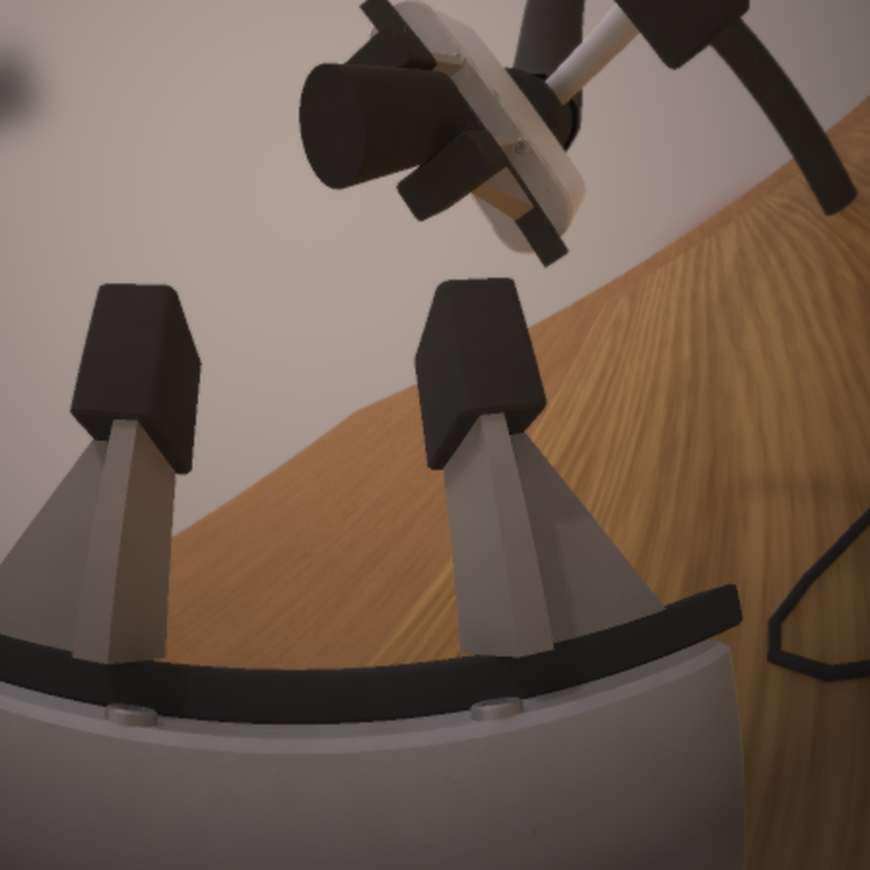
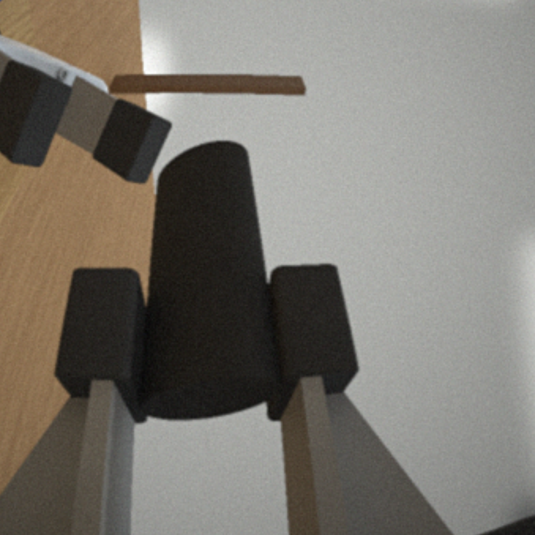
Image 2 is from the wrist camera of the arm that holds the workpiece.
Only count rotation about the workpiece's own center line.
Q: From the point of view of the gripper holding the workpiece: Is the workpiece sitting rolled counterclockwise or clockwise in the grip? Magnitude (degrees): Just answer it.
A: counterclockwise, 31 degrees
